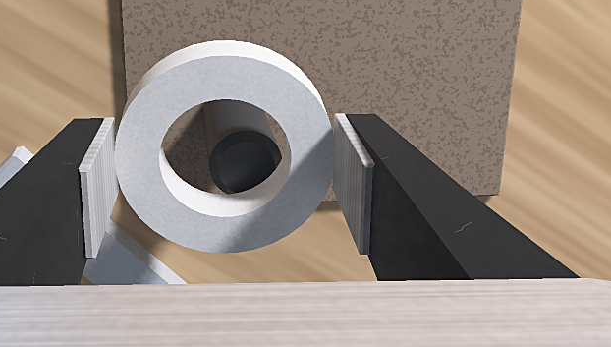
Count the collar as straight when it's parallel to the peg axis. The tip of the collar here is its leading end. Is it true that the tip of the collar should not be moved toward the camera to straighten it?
Yes
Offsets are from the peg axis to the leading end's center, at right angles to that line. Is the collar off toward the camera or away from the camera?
toward the camera
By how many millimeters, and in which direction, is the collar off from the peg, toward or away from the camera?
9 mm toward the camera
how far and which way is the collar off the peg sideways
3 mm left
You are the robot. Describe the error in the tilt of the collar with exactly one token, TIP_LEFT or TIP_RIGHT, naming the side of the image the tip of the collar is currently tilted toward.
TIP_RIGHT
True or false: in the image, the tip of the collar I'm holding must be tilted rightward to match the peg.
False
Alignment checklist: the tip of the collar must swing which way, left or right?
left
